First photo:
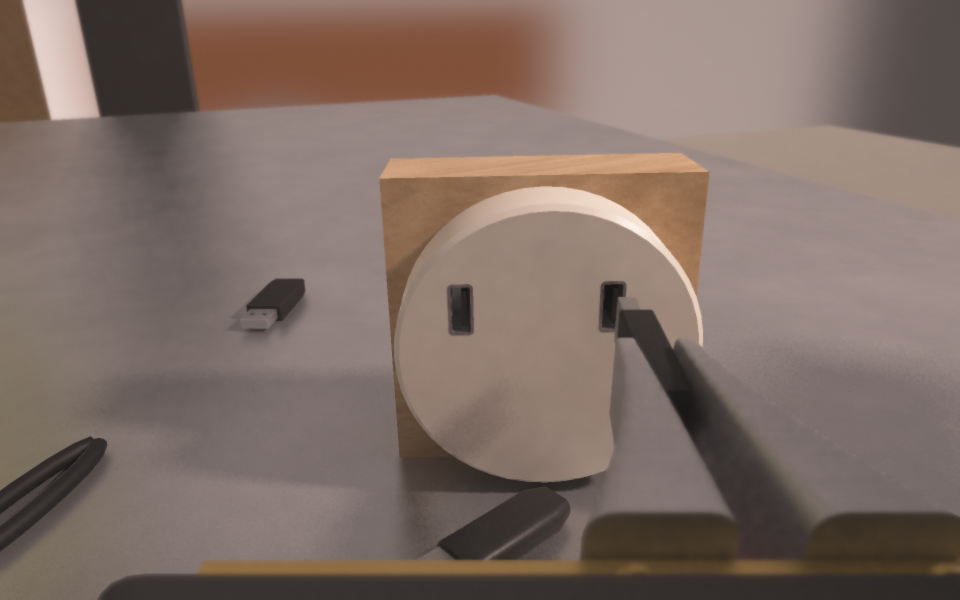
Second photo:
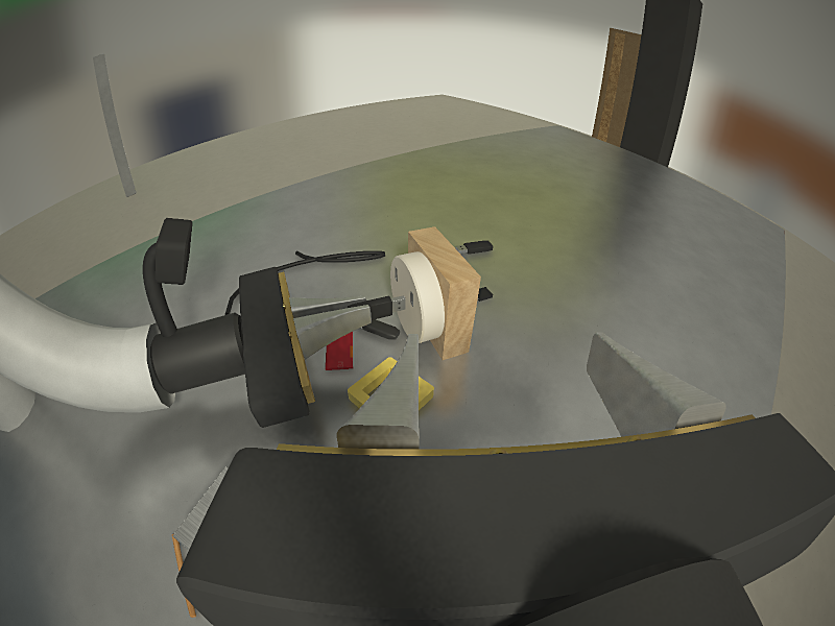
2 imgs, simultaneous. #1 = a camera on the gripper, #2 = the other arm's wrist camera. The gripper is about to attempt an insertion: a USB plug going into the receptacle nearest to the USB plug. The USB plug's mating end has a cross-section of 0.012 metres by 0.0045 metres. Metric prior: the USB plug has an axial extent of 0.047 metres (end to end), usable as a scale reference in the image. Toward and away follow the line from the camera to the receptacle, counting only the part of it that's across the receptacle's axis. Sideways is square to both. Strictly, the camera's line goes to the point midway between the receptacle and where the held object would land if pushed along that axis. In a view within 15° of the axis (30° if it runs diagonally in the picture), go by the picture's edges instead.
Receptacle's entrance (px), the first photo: (612,307)
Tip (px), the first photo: (624,319)
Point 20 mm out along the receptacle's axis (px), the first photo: (628,341)
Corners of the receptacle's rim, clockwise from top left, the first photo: (603,284), (623,283), (620,329), (601,329)
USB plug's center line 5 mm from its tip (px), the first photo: (628,328)
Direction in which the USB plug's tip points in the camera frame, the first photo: [0.03, -0.38, 0.92]
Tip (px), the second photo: (404,302)
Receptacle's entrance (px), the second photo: (411,298)
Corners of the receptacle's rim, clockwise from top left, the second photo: (410,291), (413,294), (412,306), (410,302)
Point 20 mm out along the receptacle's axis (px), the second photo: (389,304)
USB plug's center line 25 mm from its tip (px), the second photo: (375,308)
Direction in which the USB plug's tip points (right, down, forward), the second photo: [0.94, -0.22, 0.27]
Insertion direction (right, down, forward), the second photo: [0.92, -0.24, 0.30]
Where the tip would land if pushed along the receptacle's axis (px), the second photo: (412,300)
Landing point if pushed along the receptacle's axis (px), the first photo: (619,308)
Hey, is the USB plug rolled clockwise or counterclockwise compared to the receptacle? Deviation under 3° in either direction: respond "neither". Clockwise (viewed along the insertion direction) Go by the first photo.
neither
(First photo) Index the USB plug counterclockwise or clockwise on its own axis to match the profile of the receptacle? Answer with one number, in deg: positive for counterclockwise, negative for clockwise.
+1
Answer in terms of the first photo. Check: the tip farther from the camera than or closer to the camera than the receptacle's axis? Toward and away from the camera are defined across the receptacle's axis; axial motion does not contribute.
Farther
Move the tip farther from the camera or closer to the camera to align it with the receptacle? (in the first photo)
Closer
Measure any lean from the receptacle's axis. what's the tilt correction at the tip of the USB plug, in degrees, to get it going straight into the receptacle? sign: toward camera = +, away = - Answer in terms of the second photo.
-2°
